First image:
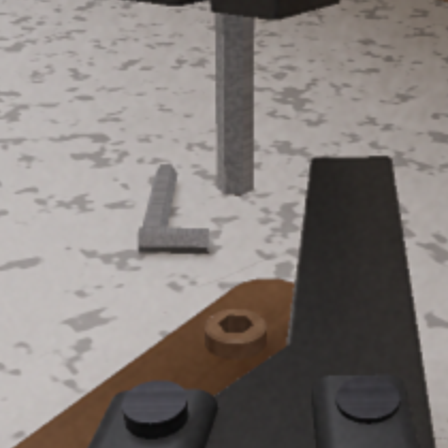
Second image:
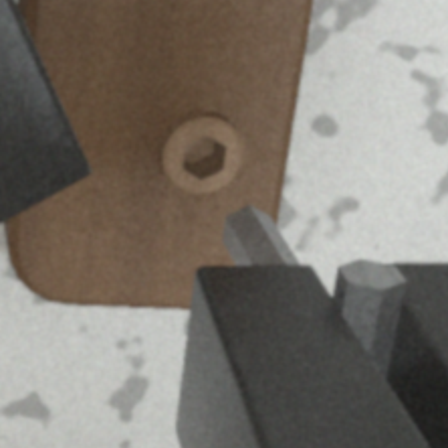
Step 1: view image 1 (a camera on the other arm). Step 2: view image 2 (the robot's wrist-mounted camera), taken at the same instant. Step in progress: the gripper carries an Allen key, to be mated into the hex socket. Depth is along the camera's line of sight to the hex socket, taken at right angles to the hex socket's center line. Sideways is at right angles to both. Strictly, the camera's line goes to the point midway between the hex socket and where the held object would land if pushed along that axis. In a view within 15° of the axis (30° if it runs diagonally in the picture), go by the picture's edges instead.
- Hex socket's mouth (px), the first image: (235, 323)
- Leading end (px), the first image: (235, 190)
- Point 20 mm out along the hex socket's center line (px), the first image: (235, 194)
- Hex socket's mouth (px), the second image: (204, 157)
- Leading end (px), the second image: (245, 227)
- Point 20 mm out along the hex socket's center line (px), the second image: (243, 224)
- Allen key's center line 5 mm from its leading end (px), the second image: (259, 250)
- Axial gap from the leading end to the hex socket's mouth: 20.6 mm
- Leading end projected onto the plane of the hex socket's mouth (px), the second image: (204, 157)
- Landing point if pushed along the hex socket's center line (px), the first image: (235, 323)
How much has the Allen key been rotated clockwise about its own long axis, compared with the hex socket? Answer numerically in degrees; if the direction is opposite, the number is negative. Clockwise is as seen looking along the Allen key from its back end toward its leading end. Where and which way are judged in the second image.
-2
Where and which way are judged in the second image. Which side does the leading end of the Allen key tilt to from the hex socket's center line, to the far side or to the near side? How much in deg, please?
5° to the near side
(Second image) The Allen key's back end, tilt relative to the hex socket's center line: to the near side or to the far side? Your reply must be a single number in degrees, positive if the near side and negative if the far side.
-5
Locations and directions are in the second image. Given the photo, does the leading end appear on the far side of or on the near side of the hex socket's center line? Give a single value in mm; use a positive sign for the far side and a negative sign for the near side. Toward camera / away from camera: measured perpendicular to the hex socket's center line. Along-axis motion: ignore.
0.0
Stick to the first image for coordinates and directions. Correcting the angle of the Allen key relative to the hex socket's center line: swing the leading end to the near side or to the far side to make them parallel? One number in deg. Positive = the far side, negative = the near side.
5
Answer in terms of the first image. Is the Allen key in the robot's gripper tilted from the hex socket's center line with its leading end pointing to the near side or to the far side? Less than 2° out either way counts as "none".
Near side
